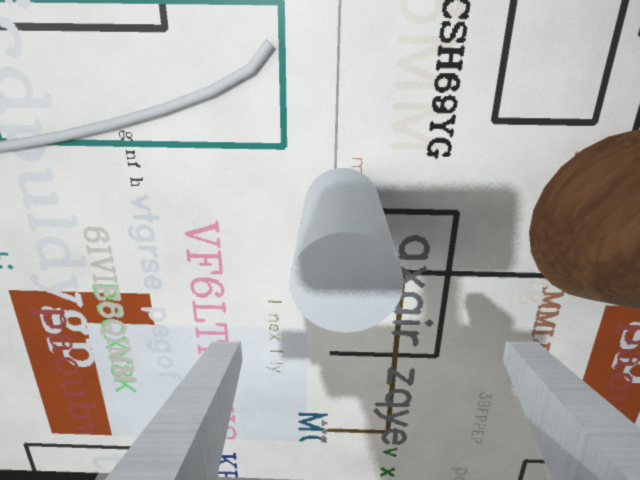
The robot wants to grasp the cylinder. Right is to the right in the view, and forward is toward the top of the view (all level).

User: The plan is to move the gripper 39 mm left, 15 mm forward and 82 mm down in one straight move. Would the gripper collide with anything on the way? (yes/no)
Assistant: yes
